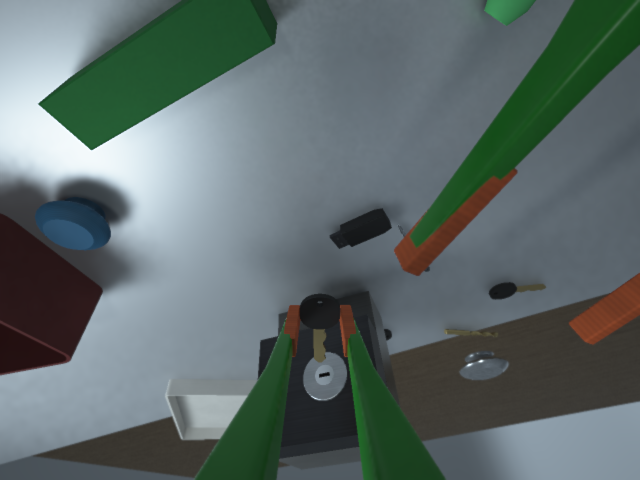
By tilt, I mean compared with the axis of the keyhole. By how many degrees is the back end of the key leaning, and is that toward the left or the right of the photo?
19.4°, toward the right.
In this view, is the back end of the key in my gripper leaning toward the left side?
No
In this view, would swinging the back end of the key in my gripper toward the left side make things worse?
No
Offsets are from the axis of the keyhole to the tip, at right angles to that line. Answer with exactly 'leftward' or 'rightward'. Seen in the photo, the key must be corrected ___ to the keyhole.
leftward
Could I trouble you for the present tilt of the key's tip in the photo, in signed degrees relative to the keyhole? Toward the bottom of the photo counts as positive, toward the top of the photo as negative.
+20.0°
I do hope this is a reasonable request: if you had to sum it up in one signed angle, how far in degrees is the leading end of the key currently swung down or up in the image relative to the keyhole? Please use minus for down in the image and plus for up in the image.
-20.0°
